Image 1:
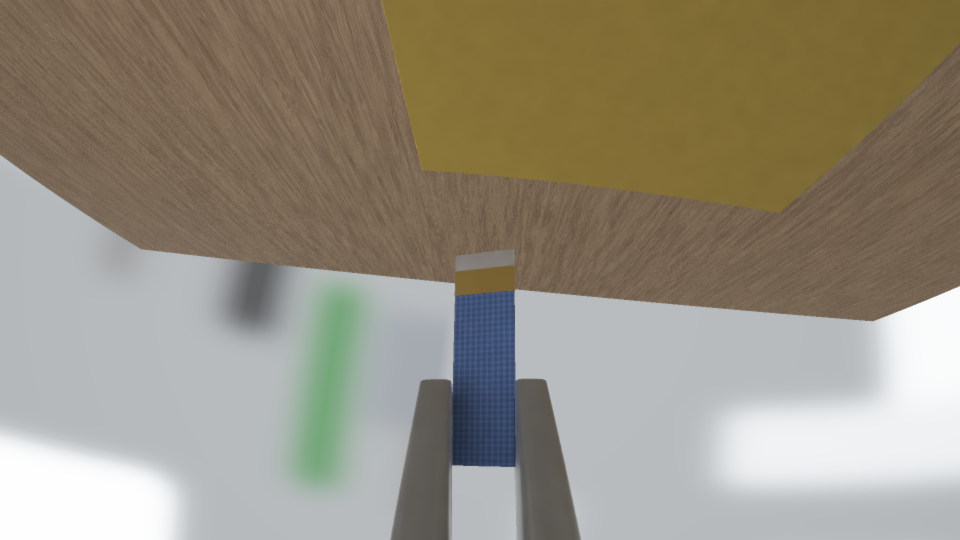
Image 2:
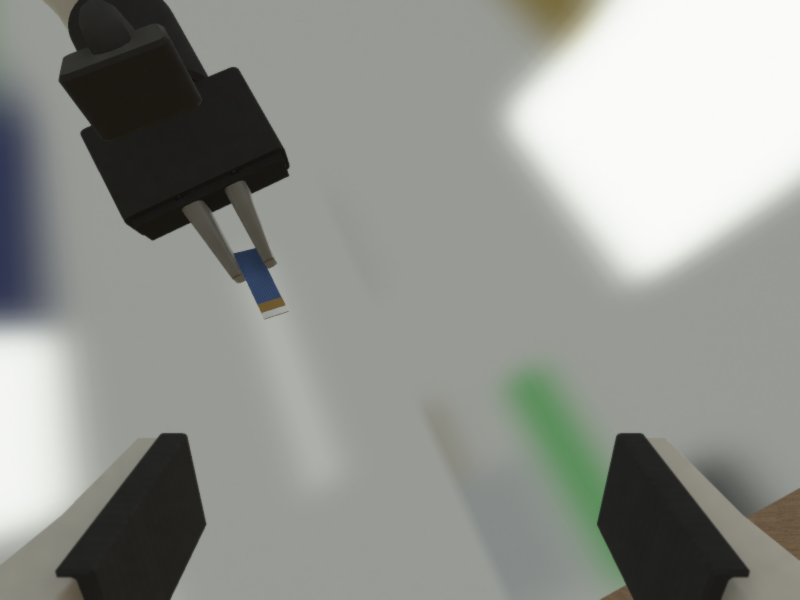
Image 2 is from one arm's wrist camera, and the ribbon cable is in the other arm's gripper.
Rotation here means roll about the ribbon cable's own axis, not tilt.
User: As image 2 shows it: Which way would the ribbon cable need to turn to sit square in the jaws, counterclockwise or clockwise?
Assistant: Counterclockwise
